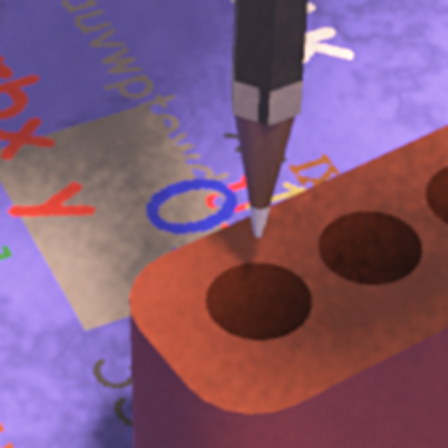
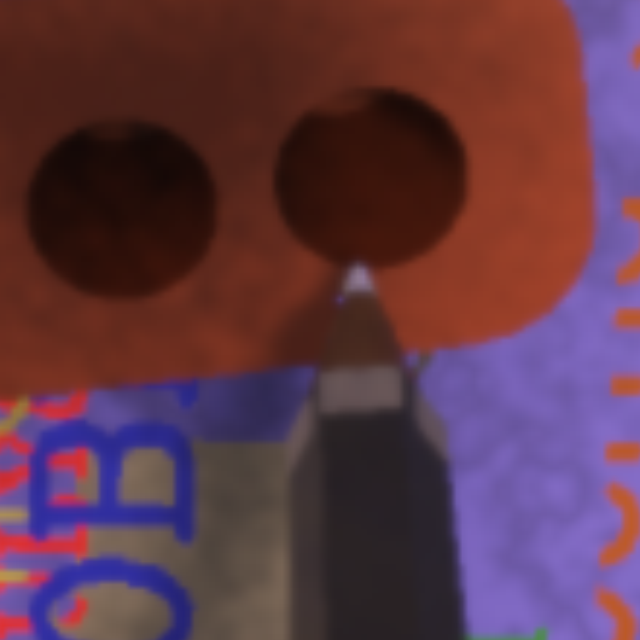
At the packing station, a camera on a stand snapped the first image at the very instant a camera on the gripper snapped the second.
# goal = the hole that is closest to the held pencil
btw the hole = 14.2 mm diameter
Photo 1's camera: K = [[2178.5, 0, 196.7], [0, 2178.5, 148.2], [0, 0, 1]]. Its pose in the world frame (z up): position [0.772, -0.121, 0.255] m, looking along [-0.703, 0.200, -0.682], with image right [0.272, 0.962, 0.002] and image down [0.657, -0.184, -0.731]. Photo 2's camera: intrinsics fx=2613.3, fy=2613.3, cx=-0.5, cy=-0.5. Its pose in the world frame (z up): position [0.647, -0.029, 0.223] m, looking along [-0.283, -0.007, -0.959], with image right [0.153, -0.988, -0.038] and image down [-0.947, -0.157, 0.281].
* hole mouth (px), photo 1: (259, 300)
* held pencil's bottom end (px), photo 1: (258, 234)
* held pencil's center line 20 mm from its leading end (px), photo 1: (265, 110)
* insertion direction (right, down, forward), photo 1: [0.00, 0.73, 0.68]
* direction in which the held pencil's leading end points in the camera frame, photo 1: [-0.03, 0.80, 0.60]
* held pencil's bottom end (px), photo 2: (358, 272)
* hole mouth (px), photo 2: (371, 179)
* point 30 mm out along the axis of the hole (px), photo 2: (419, 348)
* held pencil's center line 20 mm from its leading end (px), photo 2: (366, 418)
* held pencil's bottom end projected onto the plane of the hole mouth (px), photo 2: (348, 229)
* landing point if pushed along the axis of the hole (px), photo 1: (256, 277)
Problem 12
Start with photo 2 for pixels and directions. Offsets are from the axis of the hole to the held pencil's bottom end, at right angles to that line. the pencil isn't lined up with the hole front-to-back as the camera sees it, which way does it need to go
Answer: forward, toward the camera
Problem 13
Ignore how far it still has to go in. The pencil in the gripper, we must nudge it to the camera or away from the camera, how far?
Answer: To the camera, 3.3 mm.
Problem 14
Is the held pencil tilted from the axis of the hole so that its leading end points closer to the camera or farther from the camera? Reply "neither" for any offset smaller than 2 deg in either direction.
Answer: closer
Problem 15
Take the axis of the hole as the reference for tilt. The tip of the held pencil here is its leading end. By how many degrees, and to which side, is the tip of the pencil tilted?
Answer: 5° to the right
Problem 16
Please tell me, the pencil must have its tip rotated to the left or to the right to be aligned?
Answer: To the left.
